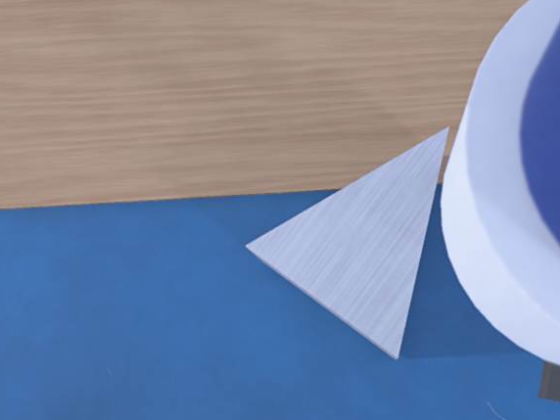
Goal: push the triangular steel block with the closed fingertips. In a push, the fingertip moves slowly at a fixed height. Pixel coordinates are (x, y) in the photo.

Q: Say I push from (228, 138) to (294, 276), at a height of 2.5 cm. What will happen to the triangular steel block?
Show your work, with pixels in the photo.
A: In the photo, it goes mostly down.
The center of mass is at (365, 249).
The push's line passes left of the center of mass.
Pushing down, left of the center of mass, turns it counterclockwise.
Answer: It slides, and turns counterclockwise by about 35° (seen from above).
